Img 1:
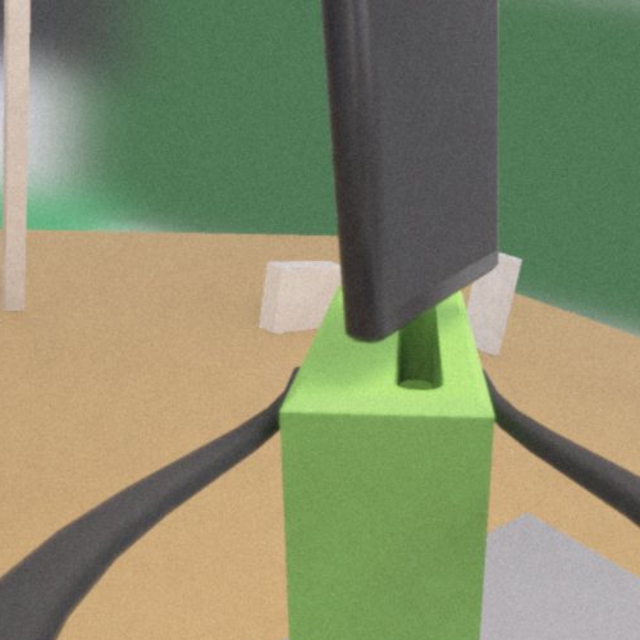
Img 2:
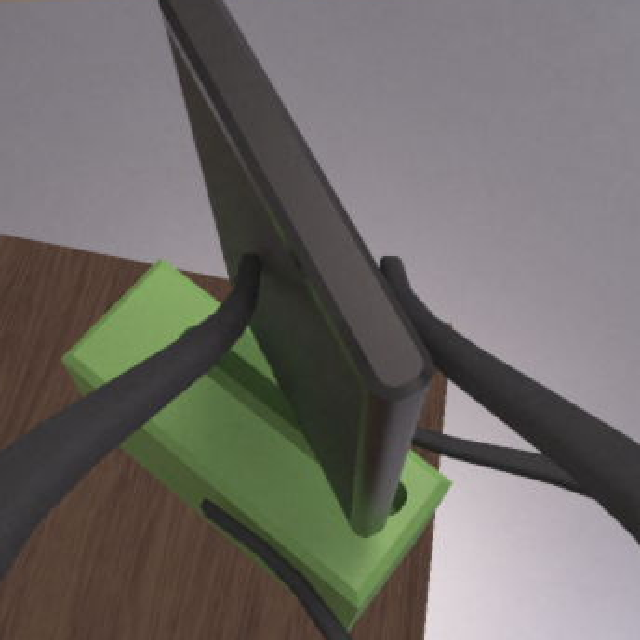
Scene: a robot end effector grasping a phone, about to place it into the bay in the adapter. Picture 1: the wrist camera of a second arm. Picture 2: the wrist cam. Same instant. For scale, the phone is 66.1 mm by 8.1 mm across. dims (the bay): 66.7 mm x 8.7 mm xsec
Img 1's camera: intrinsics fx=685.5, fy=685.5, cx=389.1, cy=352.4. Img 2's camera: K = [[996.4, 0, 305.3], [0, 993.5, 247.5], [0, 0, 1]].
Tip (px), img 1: [435, 298]
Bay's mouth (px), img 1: [418, 333]
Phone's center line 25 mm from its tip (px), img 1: [431, 175]
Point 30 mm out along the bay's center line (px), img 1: [422, 192]
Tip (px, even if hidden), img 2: [306, 401]
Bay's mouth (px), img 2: [288, 416]
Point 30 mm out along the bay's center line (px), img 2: [288, 373]
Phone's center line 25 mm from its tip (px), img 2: [303, 369]
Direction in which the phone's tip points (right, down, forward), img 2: [0.03, 0.41, 0.91]
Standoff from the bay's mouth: 8.6 mm
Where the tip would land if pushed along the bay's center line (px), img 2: [305, 413]
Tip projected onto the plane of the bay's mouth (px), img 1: [433, 337]
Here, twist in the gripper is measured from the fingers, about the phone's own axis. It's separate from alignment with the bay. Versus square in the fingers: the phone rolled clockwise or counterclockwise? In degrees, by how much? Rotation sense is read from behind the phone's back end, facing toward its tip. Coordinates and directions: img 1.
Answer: 28° counterclockwise
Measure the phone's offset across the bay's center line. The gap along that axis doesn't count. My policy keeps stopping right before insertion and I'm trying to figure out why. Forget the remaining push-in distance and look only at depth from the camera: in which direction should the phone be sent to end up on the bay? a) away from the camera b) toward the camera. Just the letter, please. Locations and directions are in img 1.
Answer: a
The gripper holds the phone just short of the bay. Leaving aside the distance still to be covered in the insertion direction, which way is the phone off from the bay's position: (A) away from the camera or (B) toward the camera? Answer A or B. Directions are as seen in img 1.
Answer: B
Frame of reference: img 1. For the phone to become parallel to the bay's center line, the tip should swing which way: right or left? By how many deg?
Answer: 4° left
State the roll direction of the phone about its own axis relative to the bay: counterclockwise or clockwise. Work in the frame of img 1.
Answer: Clockwise
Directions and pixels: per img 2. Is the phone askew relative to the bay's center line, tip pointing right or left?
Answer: Right
